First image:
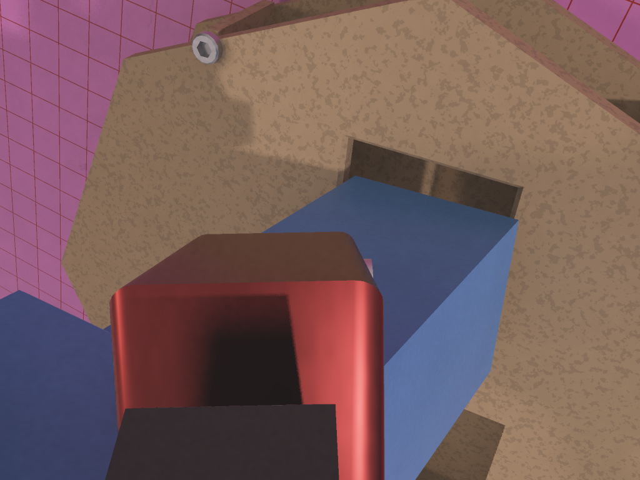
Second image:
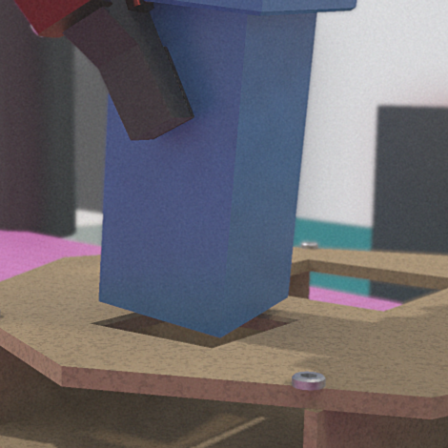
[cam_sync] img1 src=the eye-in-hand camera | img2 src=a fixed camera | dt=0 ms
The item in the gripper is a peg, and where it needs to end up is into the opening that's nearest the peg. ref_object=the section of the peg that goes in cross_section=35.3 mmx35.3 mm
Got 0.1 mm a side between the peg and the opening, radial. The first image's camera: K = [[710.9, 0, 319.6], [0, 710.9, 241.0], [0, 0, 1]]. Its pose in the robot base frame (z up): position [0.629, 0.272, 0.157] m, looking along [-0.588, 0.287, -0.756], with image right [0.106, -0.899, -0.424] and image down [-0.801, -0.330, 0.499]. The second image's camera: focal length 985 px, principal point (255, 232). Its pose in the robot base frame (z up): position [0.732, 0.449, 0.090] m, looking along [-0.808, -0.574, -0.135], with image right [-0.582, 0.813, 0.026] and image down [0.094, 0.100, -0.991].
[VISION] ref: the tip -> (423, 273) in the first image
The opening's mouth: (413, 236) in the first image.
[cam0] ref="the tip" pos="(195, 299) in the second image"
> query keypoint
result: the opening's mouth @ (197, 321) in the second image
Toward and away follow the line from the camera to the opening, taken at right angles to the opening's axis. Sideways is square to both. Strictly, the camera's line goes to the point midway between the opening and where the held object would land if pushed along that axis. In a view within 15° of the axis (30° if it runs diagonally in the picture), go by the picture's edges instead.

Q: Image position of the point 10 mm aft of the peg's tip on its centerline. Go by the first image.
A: (401, 293)

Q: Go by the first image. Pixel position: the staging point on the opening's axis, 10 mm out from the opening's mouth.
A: (397, 261)

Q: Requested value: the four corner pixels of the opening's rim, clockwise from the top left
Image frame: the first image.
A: (346, 139), (517, 189), (477, 327), (330, 275)

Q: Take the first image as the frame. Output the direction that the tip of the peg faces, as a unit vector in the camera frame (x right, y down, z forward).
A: [0.54, -0.37, 0.76]

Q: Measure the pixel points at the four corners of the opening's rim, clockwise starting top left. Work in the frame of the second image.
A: (95, 323), (185, 301), (294, 320), (211, 346)

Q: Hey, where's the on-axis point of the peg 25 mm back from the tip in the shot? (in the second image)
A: (203, 205)

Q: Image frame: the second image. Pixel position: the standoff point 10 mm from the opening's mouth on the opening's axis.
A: (197, 282)

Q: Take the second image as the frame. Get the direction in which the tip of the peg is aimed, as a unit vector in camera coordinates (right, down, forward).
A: [-0.09, 0.95, 0.29]

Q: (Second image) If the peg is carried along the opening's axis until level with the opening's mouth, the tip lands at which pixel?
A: (195, 315)

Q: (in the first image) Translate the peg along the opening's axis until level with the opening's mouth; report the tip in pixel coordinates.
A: (429, 262)

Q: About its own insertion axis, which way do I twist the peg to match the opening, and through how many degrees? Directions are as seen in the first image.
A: Clockwise, through 6 degrees.

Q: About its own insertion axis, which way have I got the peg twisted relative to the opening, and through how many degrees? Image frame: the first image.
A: Counterclockwise, through 6 degrees.

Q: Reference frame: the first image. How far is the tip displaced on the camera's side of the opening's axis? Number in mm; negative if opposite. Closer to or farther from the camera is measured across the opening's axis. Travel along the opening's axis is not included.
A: -3.7

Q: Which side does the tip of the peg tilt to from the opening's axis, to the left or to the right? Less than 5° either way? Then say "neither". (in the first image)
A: Right

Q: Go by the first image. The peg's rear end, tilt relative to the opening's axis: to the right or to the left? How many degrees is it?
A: 9° left

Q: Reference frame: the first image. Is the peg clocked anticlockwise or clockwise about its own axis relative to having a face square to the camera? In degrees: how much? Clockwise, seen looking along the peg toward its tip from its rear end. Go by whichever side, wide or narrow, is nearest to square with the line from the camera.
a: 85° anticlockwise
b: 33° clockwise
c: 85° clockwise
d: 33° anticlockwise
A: d

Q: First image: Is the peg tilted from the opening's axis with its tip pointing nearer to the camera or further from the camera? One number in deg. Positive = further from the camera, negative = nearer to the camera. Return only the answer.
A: +3

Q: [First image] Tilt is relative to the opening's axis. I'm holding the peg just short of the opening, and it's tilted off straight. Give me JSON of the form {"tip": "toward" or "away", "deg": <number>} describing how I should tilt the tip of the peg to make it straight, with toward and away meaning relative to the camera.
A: {"tip": "toward", "deg": 3}
